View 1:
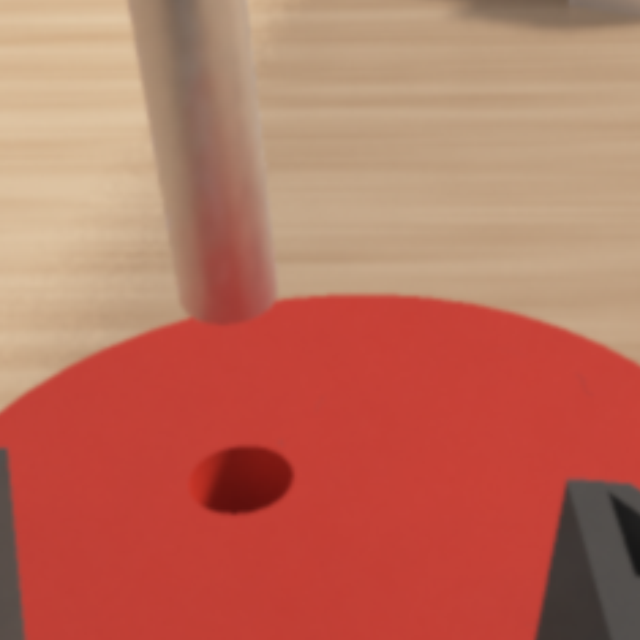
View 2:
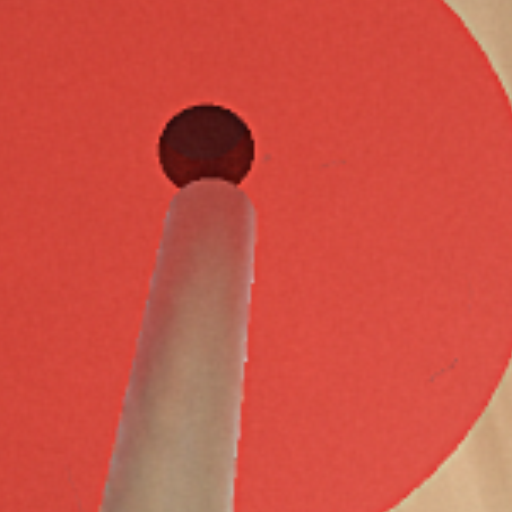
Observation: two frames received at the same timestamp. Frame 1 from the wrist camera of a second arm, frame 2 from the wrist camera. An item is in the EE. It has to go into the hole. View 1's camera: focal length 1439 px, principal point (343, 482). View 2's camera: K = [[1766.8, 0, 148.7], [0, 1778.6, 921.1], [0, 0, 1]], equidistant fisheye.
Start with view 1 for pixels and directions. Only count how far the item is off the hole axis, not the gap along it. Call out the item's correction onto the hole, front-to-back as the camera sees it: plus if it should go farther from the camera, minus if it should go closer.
+1 mm

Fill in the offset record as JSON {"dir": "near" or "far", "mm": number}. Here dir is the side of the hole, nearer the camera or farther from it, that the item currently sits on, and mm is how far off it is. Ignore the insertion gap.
{"dir": "near", "mm": 1}

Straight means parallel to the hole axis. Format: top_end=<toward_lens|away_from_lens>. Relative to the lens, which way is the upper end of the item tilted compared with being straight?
top_end=toward_lens

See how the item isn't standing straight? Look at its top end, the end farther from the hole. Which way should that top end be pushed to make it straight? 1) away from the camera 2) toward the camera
1

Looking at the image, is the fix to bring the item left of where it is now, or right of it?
The fix is to bring it left.

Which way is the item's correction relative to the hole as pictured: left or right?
Left

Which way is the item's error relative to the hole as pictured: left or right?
Right
